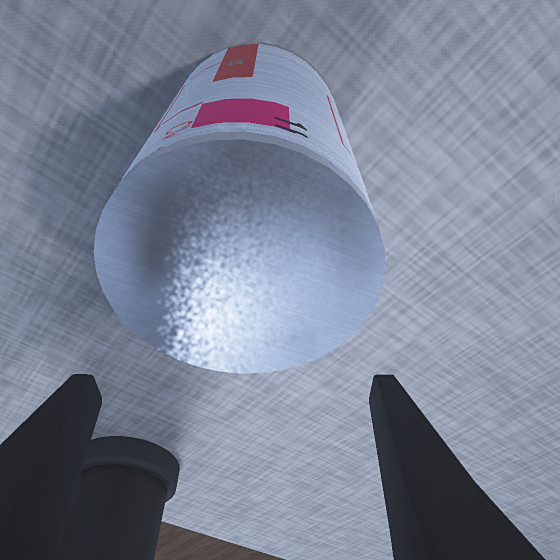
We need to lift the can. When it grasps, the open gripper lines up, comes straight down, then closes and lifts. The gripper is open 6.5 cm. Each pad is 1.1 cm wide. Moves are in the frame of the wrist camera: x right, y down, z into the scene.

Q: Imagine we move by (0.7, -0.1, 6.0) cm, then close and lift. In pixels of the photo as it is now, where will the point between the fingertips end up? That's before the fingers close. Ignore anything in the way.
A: (268, 344)

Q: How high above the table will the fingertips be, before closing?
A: 8.5 cm

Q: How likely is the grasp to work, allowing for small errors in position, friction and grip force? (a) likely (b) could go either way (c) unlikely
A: c
